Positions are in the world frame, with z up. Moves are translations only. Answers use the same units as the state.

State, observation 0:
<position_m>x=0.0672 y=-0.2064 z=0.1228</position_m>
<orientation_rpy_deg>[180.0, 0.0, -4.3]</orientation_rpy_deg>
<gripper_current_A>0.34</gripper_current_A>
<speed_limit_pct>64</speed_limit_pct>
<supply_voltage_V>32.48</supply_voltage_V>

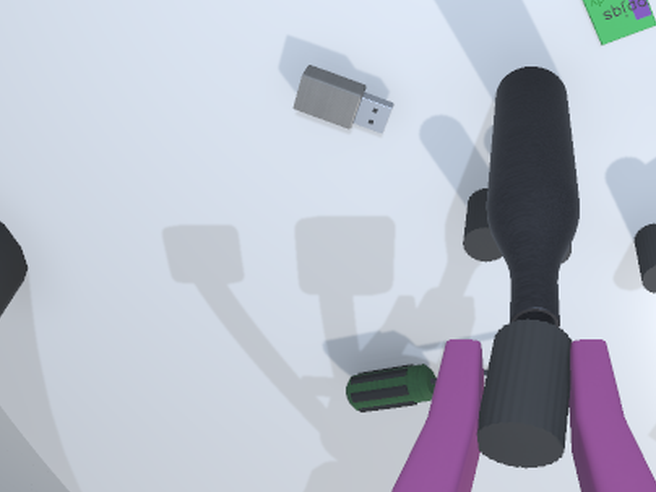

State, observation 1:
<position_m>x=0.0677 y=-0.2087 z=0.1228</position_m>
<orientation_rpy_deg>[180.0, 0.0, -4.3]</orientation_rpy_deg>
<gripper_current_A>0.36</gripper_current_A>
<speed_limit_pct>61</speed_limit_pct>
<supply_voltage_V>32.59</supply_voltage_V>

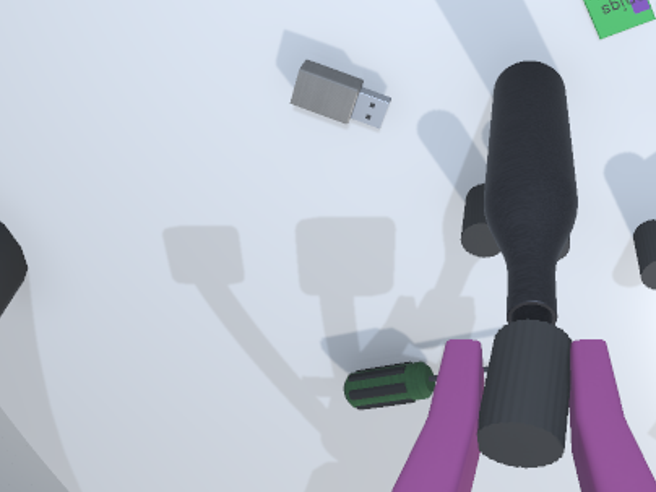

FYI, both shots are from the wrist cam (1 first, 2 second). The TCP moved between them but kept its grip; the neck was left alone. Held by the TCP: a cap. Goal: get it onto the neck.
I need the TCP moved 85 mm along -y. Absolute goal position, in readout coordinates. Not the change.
x=0.0677 y=-0.2937 z=0.1228
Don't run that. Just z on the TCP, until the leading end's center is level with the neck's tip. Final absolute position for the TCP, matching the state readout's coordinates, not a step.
x=0.0677 y=-0.2087 z=0.1141
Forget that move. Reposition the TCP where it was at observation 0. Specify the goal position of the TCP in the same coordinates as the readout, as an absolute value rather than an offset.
x=0.0672 y=-0.2064 z=0.1228
